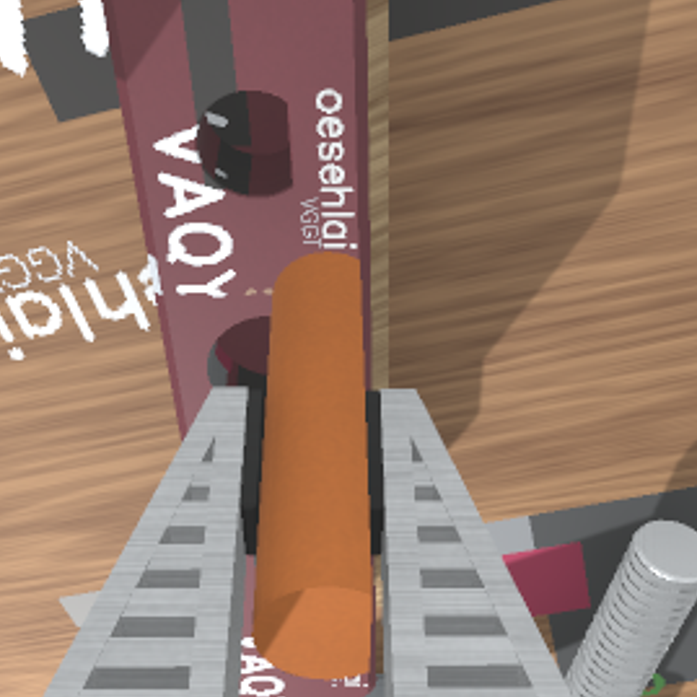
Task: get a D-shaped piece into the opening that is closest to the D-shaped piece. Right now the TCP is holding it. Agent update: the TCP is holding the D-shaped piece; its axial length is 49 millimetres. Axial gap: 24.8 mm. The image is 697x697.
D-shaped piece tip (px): [327, 299]
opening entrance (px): [253, 146]
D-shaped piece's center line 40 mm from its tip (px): [327, 557]
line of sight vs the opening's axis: 28 deg
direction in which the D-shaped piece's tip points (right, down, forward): [-0.02, -0.71, 0.71]
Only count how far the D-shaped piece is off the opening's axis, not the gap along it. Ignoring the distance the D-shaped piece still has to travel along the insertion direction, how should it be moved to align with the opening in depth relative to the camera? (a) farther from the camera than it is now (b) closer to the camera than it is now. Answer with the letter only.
b
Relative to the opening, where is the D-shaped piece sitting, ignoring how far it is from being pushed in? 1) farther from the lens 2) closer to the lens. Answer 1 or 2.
1
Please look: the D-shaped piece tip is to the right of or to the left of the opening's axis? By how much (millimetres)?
right, 10 mm
